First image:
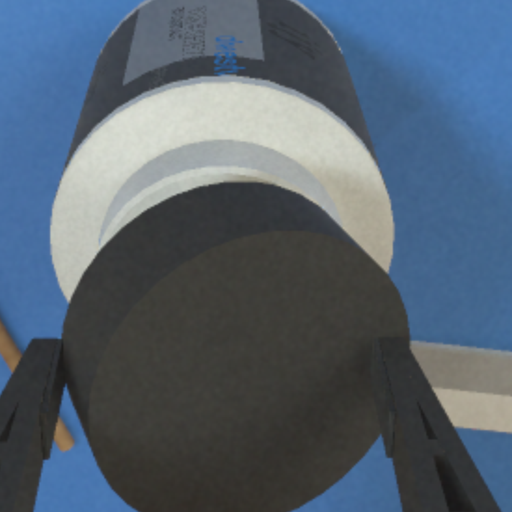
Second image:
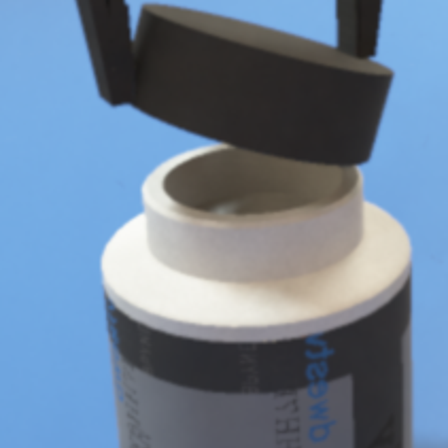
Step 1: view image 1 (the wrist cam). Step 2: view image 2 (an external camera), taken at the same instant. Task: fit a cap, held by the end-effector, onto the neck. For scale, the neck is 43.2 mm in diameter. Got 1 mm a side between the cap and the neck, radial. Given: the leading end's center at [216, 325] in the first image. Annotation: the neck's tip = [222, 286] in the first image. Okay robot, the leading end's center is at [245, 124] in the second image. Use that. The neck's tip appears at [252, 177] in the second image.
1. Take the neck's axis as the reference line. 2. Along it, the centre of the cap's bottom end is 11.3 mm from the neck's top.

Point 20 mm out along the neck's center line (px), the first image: [223, 355]
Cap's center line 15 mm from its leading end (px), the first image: [251, 378]
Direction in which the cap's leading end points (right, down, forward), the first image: [-0.36, -0.34, 0.87]
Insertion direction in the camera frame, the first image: [-0.02, -0.37, 0.93]
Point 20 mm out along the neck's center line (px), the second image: [247, 79]
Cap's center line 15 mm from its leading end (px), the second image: [265, 49]
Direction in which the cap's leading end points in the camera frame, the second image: [-0.26, 0.96, 0.11]
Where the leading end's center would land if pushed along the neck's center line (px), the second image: [248, 178]
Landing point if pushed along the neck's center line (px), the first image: [216, 288]
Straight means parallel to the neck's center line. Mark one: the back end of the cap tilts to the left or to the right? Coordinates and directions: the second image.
right
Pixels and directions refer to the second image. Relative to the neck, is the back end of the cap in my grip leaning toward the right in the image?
Yes
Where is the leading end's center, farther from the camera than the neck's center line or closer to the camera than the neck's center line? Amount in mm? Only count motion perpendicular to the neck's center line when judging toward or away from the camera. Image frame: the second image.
Closer, 0.7 mm
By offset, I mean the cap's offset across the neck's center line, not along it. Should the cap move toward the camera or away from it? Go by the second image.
away
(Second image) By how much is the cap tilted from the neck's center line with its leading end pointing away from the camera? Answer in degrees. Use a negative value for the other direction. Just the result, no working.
-9
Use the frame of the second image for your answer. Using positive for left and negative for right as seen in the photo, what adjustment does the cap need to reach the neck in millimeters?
-0.8 mm
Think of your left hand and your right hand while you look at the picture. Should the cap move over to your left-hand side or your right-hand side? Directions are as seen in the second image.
It should move over to the right-hand side.
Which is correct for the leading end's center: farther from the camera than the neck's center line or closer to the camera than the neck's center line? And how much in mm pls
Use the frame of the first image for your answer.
Farther, 0.3 mm
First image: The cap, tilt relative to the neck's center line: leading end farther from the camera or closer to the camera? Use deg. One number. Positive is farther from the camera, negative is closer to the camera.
0
